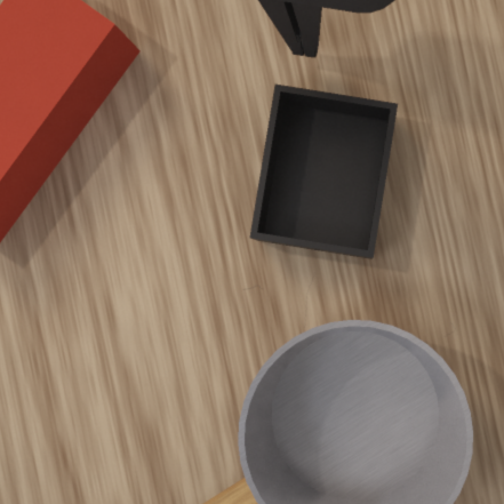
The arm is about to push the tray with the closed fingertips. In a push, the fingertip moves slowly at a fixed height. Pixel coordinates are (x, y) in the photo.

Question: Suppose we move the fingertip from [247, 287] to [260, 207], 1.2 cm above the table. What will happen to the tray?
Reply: It slides, and turns clockwise by about 15° (seen from above).

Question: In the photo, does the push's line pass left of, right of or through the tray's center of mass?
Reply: Left of it

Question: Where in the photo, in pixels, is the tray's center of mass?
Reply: [325, 175]

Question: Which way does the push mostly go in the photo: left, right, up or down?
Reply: up
